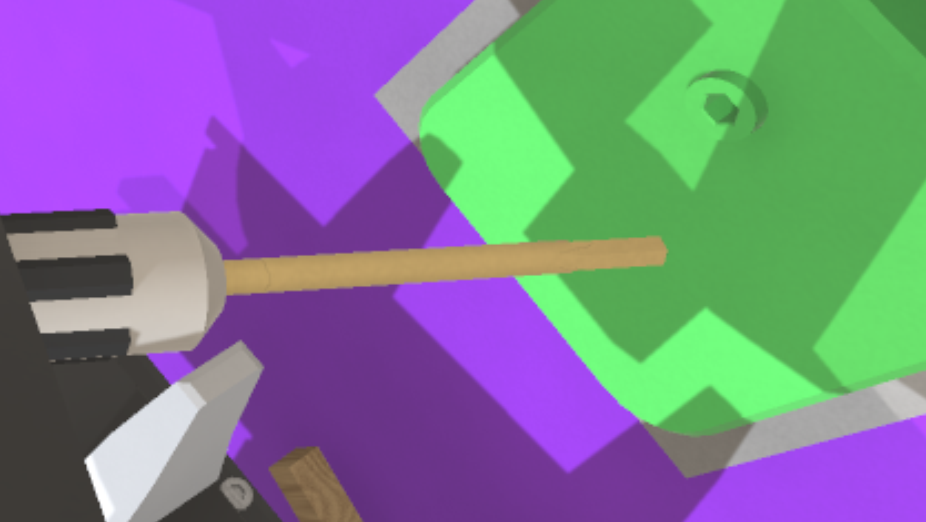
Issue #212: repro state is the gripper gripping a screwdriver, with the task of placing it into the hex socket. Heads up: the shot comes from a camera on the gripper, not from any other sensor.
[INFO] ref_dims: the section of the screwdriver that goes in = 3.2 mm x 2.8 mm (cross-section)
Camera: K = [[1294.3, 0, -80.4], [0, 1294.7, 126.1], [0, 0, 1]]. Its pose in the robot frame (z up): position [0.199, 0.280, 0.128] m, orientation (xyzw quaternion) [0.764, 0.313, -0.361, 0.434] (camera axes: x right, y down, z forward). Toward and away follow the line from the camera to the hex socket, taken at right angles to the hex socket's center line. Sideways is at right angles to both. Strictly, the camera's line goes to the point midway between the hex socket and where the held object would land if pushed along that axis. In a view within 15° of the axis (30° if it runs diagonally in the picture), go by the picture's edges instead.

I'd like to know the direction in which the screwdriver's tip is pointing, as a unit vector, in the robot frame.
[0.46, 0.04, -0.89]
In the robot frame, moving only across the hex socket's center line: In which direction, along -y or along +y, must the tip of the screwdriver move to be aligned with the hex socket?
+y
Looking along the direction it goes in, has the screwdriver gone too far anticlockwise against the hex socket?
Yes
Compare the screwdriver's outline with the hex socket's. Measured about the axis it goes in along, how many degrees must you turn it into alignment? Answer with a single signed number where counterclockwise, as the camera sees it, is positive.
-13 degrees
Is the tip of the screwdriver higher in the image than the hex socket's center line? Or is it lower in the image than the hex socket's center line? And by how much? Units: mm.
Lower, 7 mm
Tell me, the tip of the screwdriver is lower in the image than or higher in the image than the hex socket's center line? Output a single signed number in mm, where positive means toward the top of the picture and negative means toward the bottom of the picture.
-7
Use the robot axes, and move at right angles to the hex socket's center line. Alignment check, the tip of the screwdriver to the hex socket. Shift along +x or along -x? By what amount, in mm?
-x, 8 mm
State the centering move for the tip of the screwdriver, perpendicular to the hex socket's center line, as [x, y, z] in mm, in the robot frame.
[-7.6, 4.4, 0.0]
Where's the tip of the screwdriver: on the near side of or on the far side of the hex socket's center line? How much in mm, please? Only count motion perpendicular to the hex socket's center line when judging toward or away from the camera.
Far side, 5 mm
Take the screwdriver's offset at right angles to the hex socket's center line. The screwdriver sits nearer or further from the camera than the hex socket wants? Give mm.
Further, 5 mm.
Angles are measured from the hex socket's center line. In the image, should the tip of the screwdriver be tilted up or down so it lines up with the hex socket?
up
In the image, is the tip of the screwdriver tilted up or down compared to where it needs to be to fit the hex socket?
down
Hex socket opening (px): x=719, y=110
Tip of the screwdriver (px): x=657, y=250
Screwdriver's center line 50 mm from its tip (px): x=177, y=280
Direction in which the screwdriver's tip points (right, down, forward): [0.99, -0.04, 0.16]
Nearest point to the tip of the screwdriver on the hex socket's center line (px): x=633, y=171
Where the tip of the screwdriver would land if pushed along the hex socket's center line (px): x=741, y=186
